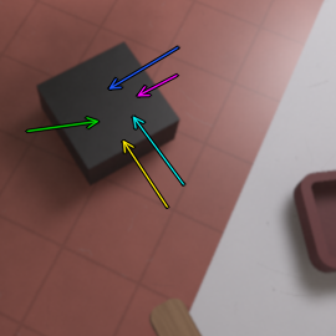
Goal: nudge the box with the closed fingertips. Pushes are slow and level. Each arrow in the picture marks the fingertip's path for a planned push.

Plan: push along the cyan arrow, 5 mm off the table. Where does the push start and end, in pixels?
From [183, 184] to [133, 117]

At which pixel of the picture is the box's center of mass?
[107, 113]

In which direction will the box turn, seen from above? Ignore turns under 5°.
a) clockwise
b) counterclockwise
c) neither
b
